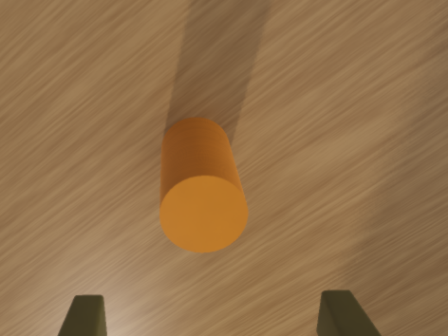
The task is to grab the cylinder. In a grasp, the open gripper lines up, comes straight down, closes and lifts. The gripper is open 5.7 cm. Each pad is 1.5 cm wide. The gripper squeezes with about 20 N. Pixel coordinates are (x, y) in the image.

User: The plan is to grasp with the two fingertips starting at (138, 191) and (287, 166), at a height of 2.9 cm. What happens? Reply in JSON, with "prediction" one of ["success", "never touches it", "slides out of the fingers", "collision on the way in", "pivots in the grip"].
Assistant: {"prediction": "success"}
